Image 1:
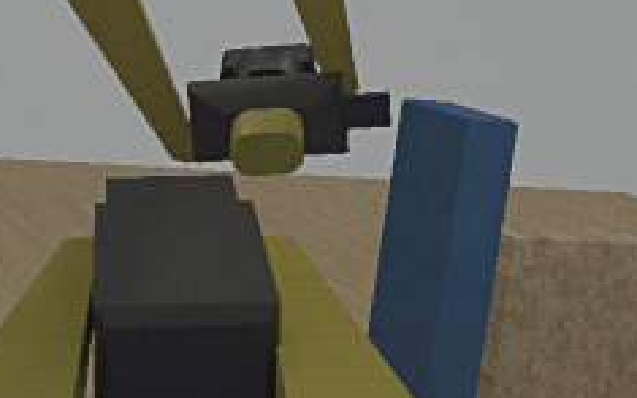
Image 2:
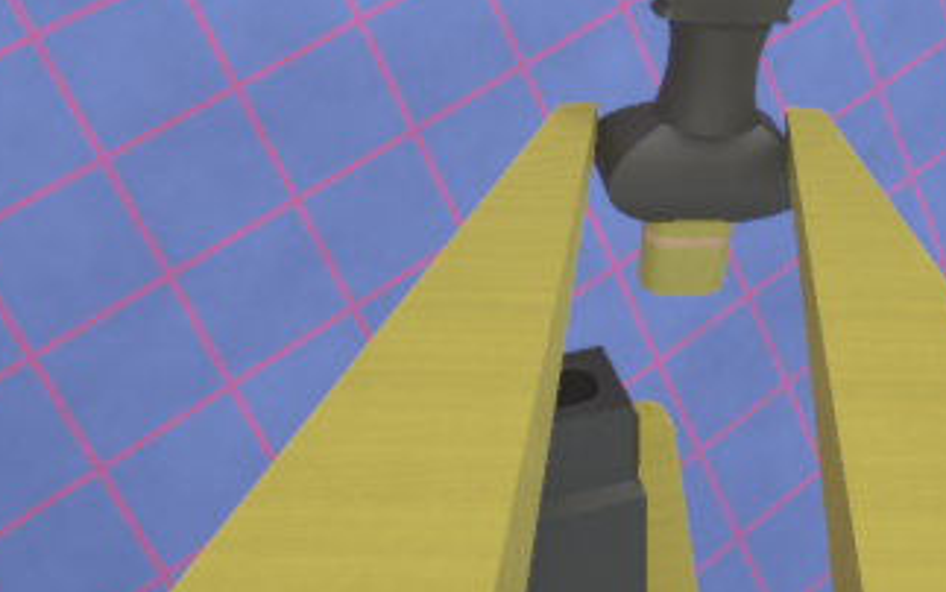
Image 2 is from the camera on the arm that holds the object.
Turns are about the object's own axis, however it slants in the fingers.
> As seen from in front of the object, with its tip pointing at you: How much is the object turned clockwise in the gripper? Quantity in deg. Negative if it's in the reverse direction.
16
